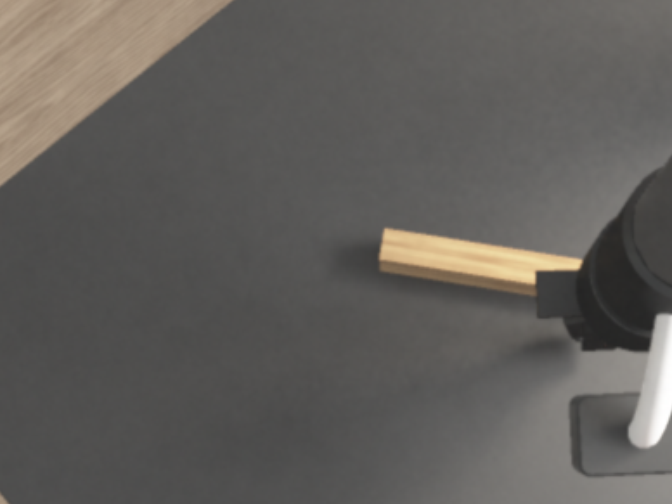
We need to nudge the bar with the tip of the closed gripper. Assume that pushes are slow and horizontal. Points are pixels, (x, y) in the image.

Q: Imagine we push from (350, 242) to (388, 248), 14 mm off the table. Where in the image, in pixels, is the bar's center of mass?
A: (492, 267)

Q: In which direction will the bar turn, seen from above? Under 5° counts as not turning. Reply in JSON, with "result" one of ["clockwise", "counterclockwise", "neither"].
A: {"result": "neither"}
